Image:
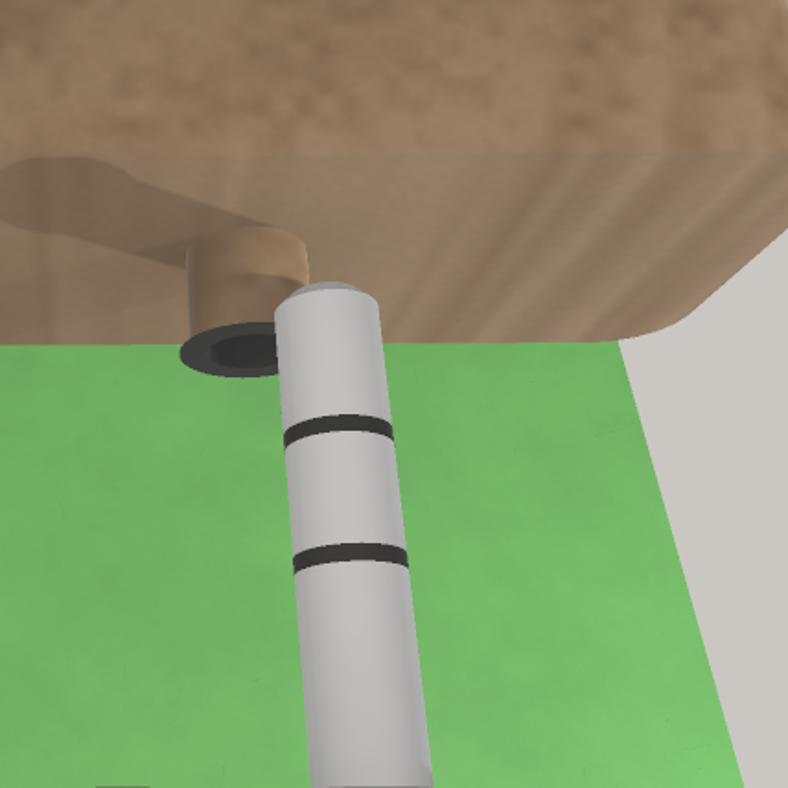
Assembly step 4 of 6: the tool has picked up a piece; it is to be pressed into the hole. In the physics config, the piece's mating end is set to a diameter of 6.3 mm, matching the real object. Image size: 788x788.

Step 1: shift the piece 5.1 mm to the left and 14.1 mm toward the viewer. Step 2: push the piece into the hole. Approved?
No. That move goes the wrong way. Shift the piece 5.1 mm to the left and 14.1 mm away from the viewer. Then slide it straight in.
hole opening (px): (252,351)
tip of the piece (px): (324,297)
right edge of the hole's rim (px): (297,347)
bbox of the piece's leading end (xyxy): [288, 282, 360, 313]
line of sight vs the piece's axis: 64°
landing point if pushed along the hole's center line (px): (321,262)
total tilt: 1°
